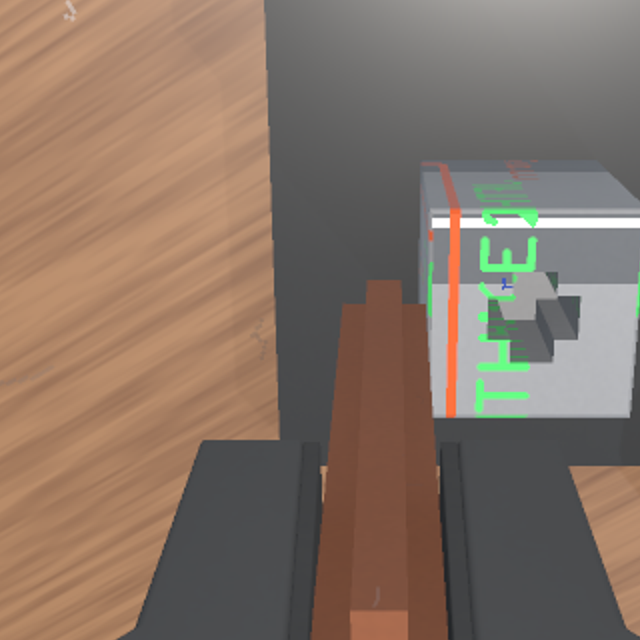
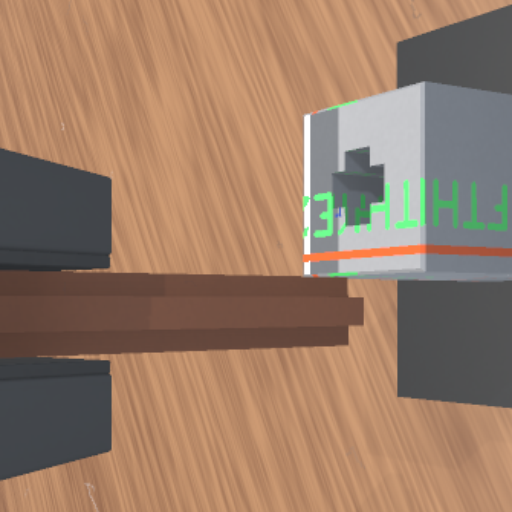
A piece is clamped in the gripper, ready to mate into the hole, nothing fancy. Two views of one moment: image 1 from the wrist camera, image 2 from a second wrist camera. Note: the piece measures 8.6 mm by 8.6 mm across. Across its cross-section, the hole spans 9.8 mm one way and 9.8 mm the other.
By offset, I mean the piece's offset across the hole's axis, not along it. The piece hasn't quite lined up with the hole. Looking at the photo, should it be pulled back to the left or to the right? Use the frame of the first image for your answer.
It should be pulled back to the right.
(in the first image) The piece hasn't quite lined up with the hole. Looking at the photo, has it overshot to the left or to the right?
It has overshot to the left.
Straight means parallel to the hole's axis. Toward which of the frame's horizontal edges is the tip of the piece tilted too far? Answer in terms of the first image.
Toward the top edge
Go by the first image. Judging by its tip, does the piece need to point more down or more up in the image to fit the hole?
down
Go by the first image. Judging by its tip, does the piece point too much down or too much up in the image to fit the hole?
up
